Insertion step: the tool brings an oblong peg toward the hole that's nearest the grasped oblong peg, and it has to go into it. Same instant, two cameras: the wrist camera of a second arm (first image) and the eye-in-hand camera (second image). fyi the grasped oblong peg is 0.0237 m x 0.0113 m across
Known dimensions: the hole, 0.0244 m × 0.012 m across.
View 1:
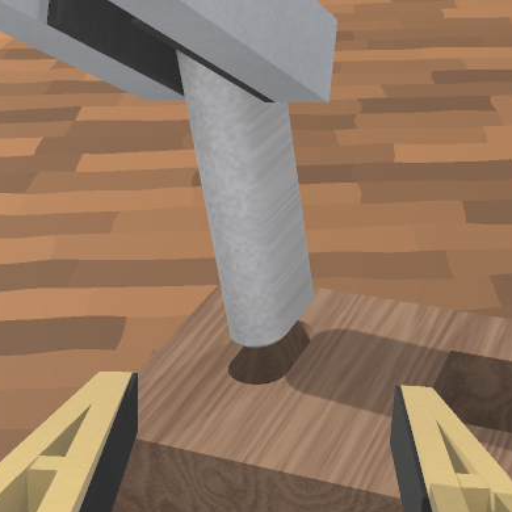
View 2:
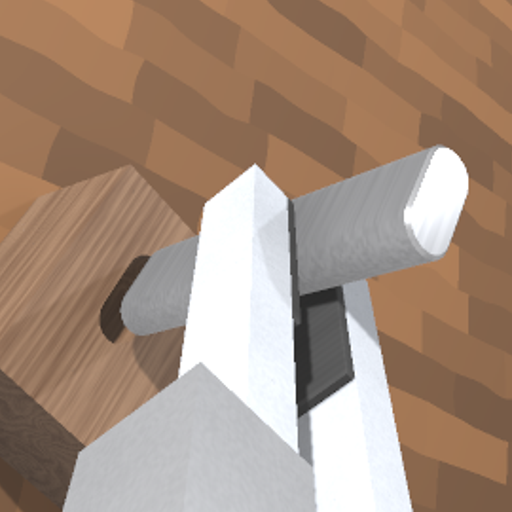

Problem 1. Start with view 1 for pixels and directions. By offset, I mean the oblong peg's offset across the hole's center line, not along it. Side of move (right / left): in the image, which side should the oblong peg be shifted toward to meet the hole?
Left
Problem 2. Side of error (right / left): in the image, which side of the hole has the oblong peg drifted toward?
Right
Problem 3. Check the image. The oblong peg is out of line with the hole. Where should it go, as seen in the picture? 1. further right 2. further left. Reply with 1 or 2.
2
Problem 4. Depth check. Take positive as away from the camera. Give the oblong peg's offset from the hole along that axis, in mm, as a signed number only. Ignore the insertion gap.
+1.3
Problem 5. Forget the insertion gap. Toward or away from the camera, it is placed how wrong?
Too far away from the camera
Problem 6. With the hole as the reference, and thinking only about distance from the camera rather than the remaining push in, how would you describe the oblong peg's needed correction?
Closer to the camera
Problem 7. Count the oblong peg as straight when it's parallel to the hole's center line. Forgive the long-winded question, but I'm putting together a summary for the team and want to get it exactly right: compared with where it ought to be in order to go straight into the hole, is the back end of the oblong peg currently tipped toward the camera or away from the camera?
Away
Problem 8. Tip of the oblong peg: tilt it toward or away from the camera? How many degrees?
Away, 2°
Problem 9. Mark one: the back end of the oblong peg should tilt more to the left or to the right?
right
